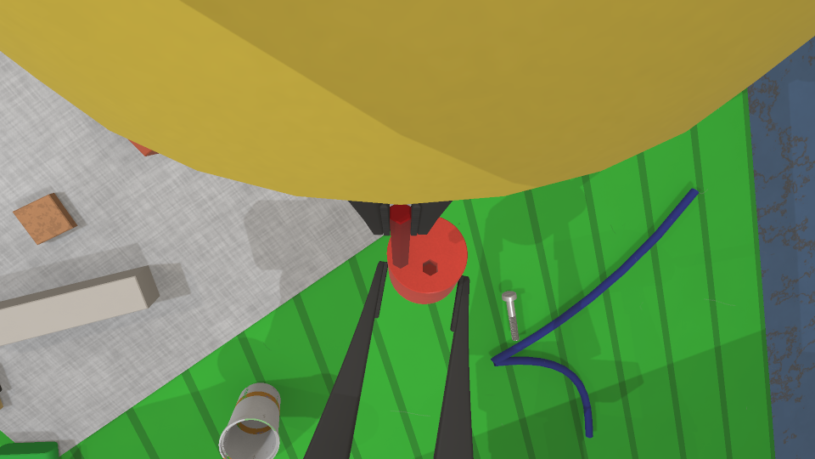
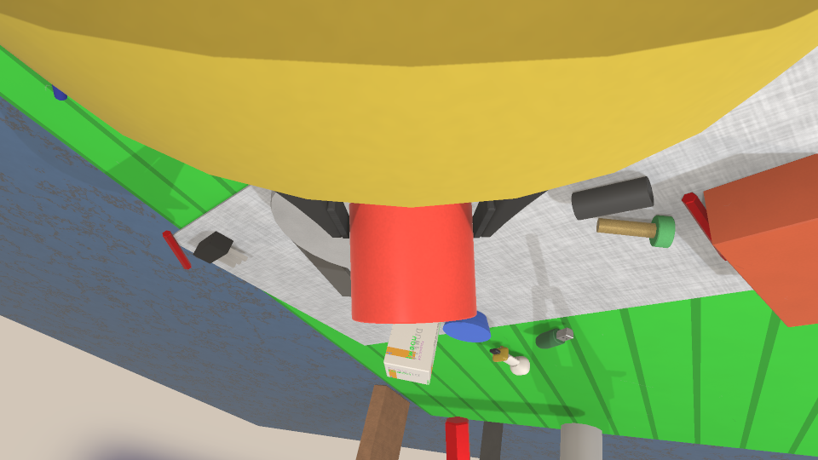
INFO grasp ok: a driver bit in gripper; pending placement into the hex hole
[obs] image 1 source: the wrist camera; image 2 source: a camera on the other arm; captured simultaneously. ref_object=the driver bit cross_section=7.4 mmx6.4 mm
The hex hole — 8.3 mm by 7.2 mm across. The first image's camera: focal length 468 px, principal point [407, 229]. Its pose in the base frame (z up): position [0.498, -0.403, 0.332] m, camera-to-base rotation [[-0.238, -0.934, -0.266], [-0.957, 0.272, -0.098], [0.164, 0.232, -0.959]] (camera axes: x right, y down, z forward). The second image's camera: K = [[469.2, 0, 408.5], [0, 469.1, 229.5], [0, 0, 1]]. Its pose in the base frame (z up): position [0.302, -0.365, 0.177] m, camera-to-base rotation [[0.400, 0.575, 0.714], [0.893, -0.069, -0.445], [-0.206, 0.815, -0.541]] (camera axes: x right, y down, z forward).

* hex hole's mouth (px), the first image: [430, 267]
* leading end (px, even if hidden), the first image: [400, 260]
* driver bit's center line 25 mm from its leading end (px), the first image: [400, 244]
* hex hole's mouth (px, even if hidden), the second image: [406, 319]
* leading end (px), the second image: [456, 419]
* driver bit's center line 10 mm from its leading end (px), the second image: [458, 456]
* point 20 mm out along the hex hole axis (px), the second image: [408, 386]
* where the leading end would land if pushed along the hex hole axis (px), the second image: [452, 319]
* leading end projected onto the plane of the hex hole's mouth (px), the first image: [400, 274]
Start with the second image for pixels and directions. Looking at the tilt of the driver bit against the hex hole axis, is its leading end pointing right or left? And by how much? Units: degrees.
0°
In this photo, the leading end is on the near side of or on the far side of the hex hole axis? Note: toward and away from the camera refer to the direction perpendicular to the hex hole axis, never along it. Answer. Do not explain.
near side
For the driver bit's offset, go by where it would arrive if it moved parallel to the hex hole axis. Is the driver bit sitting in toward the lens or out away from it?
in
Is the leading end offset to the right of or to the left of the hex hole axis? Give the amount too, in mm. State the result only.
right, 13.8 mm
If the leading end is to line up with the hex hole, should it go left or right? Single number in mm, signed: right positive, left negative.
-13.8
